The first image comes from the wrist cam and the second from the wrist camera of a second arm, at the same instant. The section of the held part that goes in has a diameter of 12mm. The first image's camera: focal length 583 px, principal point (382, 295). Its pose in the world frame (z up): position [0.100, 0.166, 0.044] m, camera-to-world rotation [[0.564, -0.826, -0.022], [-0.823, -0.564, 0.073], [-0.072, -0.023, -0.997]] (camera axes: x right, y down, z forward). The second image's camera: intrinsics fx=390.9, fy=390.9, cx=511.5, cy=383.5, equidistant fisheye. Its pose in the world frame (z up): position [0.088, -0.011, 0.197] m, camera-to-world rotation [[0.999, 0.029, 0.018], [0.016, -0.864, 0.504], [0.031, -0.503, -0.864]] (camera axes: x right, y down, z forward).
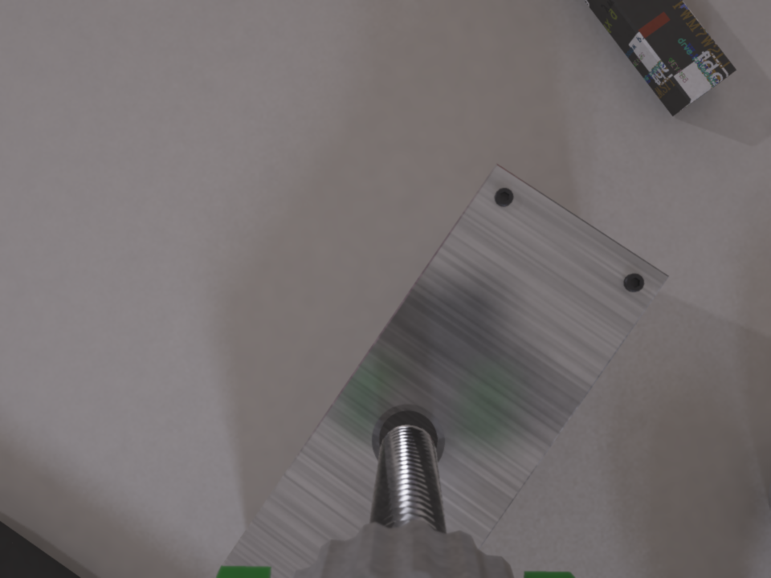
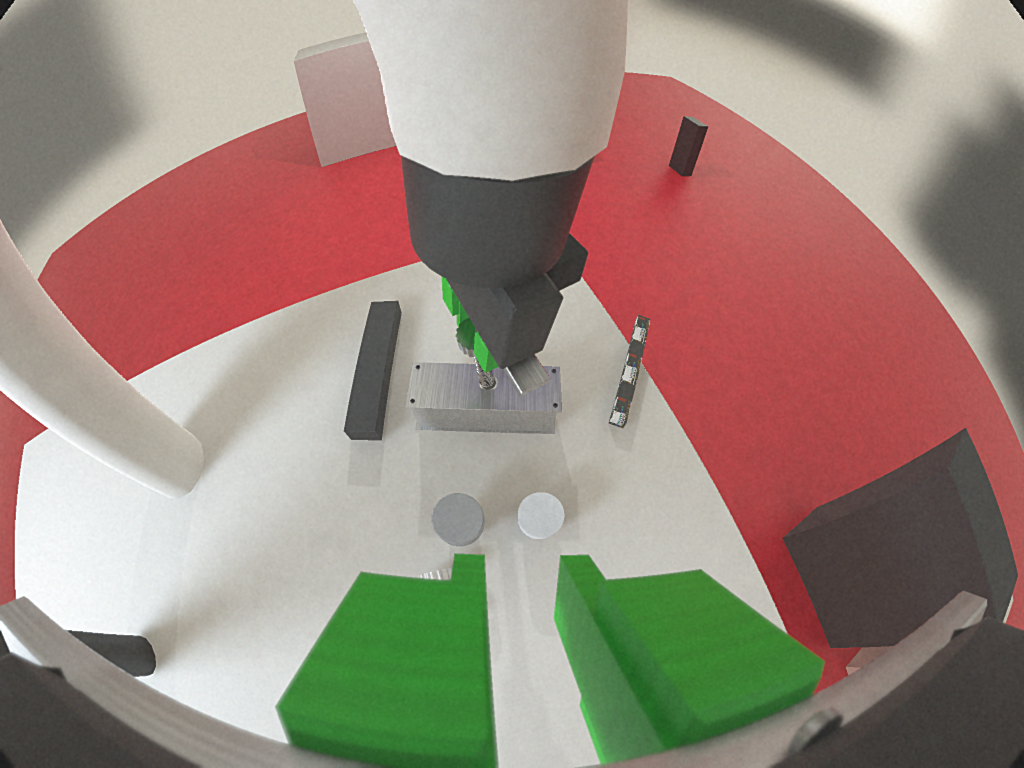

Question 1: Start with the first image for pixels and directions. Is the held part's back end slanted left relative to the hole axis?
no
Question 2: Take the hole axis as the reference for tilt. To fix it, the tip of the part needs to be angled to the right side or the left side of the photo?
It needs to be angled to the right side.
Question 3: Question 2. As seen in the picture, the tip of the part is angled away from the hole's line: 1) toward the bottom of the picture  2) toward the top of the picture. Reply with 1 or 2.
2
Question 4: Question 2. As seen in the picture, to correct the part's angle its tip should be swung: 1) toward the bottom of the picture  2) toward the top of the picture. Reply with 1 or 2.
1
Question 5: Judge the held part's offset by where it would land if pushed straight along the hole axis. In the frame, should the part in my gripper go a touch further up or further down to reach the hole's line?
up
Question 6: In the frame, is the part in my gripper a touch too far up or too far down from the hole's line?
down
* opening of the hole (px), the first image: (408, 440)
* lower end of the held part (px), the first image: (407, 450)
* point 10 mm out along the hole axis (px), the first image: (406, 452)
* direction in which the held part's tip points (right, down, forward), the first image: [0.05, -0.07, 1.00]
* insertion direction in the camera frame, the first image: [0.07, 0.02, 1.00]
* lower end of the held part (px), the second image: (486, 381)
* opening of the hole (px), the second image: (488, 382)
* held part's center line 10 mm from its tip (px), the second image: (485, 375)
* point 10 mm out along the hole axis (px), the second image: (487, 375)
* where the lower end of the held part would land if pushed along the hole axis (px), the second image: (486, 383)
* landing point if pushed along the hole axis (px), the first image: (408, 447)
